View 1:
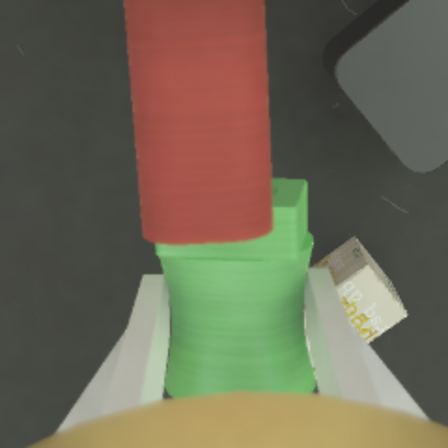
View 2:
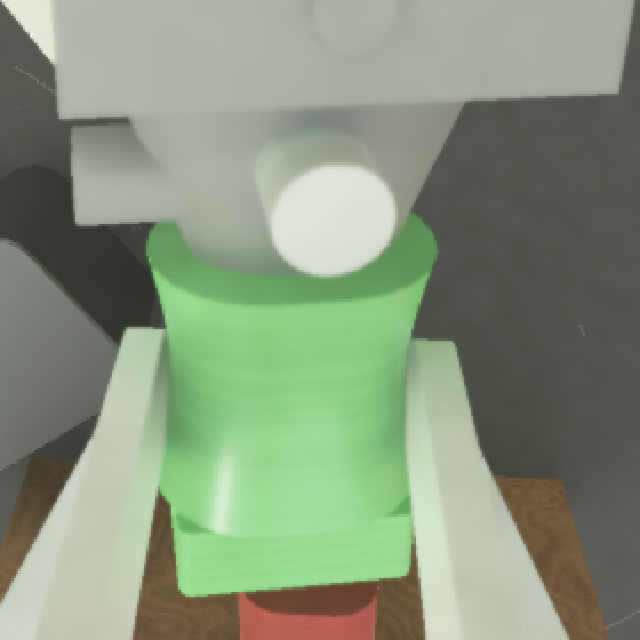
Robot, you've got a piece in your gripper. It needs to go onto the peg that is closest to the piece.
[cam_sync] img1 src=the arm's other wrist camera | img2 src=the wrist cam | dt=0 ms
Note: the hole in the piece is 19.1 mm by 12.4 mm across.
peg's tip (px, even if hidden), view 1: (212, 144)
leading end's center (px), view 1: (232, 191)
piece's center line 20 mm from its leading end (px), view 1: (236, 283)
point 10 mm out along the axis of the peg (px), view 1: (215, 192)
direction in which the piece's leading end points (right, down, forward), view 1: [-0.04, -0.97, -0.24]
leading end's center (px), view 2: (282, 521)
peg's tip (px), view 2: (308, 579)
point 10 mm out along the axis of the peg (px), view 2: (309, 522)
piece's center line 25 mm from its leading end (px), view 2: (287, 365)
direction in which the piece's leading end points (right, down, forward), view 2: [0.00, 0.90, 0.44]
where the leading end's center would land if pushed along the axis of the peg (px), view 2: (281, 578)
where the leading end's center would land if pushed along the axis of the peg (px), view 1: (229, 143)
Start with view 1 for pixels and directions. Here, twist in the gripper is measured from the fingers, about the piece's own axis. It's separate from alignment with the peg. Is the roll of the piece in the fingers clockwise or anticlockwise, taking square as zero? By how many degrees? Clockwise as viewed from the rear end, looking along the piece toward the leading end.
11° anticlockwise
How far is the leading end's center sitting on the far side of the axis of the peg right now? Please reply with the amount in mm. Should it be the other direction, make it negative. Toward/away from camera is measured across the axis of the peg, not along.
0
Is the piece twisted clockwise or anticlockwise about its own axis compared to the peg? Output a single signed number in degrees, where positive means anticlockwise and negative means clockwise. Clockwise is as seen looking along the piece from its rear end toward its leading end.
11
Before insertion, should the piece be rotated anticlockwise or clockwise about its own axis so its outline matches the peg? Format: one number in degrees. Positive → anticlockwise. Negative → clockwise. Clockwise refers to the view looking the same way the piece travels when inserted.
-11
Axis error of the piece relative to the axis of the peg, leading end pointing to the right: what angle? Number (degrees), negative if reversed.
1
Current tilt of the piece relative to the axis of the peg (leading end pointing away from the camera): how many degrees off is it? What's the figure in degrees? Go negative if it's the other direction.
1
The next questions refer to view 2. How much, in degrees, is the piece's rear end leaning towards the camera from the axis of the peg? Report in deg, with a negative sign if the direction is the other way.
1
